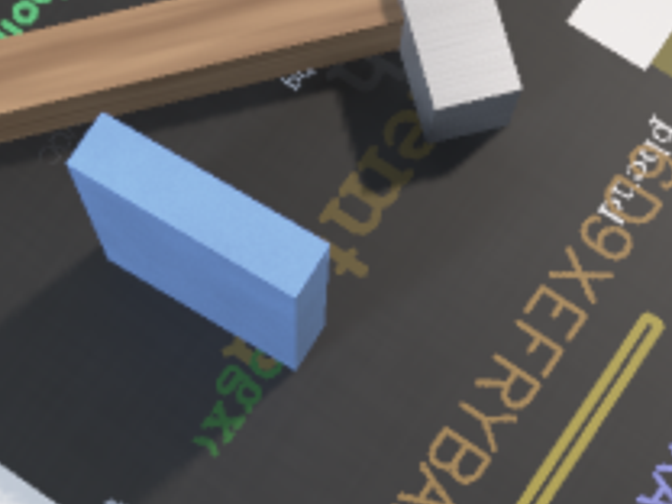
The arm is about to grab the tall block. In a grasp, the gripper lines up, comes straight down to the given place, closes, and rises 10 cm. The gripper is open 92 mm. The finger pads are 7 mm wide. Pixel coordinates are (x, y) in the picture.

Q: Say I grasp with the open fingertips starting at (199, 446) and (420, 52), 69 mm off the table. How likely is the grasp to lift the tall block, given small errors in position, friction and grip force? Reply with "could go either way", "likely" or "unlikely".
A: unlikely
